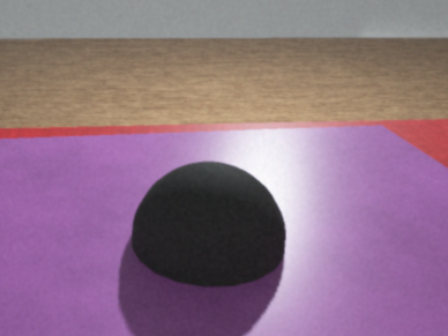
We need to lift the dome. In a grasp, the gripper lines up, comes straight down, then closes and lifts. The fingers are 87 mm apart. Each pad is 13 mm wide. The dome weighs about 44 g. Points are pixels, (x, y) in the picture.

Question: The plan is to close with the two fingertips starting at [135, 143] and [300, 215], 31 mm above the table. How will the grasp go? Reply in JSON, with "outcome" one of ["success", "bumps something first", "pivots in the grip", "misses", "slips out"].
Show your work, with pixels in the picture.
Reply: Way in: clear.
The fingers overlap it by 2 mm from their tips.
They meet a corner or a slope.
That's too steep for friction to hold.
Answer: {"outcome": "slips out"}
